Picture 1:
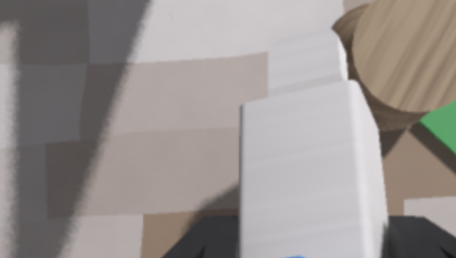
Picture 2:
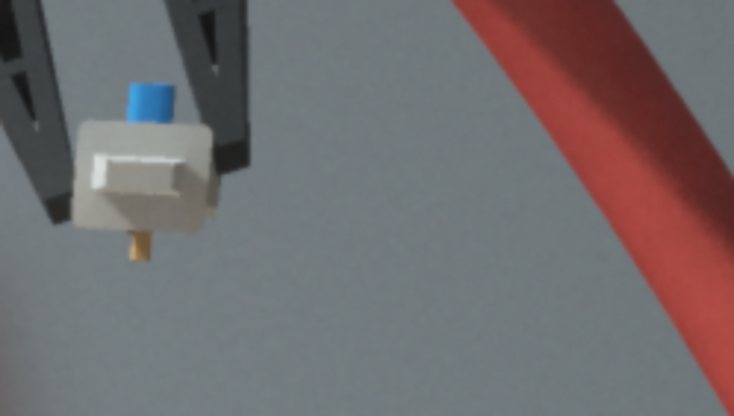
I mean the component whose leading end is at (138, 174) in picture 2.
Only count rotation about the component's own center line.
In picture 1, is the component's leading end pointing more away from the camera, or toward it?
Away

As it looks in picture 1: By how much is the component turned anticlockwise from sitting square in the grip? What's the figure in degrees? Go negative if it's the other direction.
+20
